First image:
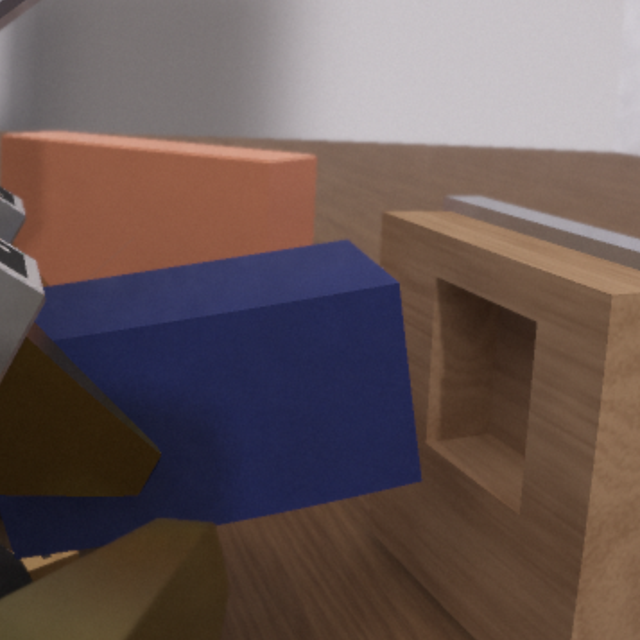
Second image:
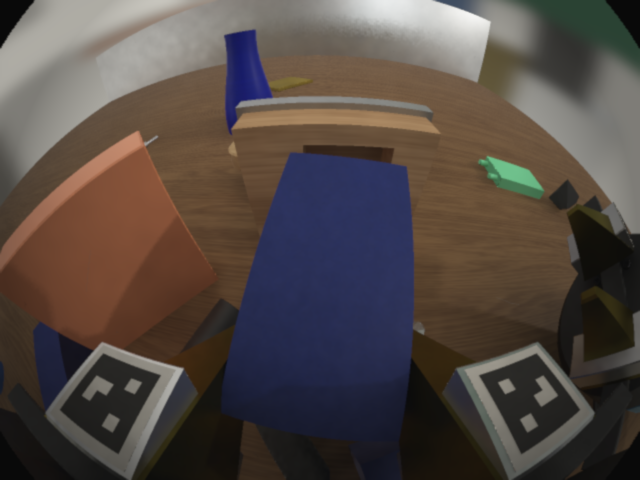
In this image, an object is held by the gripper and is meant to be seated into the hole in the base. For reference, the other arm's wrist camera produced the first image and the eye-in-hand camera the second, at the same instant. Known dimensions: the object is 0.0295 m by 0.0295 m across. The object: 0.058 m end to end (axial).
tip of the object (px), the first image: [381, 353]
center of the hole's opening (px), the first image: [475, 389]
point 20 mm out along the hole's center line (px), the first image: [358, 403]
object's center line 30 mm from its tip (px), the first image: [184, 389]
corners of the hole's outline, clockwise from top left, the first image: [436, 276], [537, 321], [519, 514], [426, 443]
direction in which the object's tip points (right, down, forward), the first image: [0.92, -0.14, 0.36]
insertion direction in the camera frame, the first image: [0.85, 0.00, 0.52]
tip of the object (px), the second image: [344, 195]
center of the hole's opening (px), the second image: [346, 182]
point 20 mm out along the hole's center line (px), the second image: [351, 222]
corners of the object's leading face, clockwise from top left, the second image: [290, 152], [406, 166], [383, 228], [299, 217]
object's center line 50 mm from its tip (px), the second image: [316, 380]
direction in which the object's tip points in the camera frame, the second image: [0.16, -0.86, 0.48]
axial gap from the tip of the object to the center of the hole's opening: 1.54 cm
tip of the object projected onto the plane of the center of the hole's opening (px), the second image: [341, 166]
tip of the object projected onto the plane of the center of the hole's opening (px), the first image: [470, 345]

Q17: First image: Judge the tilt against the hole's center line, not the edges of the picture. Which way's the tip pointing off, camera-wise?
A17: Toward the camera.

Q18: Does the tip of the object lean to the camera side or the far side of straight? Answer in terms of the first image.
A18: It leans to the camera side, by 12°.

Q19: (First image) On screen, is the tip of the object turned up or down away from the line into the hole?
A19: up

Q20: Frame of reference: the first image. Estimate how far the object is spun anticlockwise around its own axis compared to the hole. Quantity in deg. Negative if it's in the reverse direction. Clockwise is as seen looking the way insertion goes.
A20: 0

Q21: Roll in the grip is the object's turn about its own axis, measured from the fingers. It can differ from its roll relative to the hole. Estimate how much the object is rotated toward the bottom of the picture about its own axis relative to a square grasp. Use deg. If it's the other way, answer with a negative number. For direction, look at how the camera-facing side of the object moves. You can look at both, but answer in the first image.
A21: -1

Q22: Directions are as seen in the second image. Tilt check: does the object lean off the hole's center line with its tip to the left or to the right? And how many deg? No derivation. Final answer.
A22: right, 11°

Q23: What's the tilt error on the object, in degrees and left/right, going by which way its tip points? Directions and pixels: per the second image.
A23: 11° right
